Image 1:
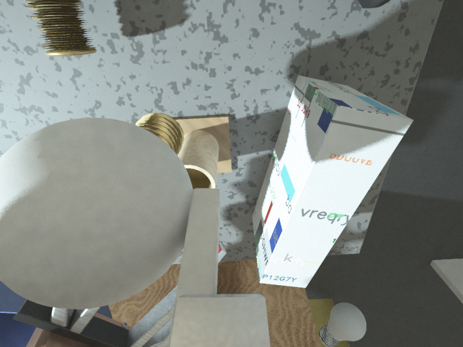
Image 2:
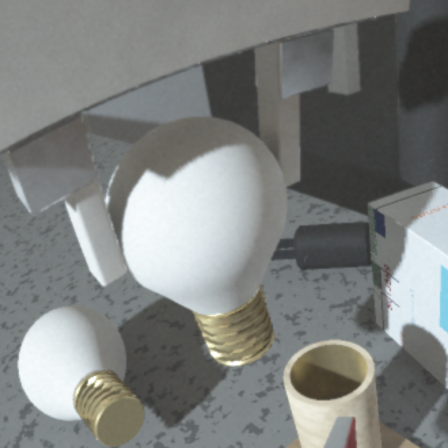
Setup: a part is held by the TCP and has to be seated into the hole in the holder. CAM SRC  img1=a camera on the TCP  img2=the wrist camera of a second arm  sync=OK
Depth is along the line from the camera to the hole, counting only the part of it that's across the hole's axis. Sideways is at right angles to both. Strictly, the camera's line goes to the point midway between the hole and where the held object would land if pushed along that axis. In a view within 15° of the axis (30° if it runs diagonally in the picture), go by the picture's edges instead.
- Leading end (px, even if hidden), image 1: (161, 134)
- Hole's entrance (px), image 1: (190, 186)
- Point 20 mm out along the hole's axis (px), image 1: (184, 208)
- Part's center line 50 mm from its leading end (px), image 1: (119, 190)
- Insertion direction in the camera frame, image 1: [0.00, -0.54, 0.84]
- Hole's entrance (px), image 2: (328, 371)
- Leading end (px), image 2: (243, 342)
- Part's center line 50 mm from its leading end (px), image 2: (203, 232)
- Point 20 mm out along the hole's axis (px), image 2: (320, 327)
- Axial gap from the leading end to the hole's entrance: 0.8 mm
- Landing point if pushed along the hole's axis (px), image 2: (243, 344)
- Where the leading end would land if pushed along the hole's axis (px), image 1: (161, 134)

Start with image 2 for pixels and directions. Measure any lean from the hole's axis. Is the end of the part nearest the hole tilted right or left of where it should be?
right

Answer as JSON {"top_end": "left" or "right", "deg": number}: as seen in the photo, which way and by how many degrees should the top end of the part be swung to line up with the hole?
{"top_end": "right", "deg": 2.6}

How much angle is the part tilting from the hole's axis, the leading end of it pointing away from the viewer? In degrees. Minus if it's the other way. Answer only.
1.3

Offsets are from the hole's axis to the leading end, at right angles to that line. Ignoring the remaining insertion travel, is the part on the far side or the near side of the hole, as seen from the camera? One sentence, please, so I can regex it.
It is on the far side.

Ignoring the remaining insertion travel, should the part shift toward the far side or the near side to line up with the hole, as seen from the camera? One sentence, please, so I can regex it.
It should shift toward the near side.
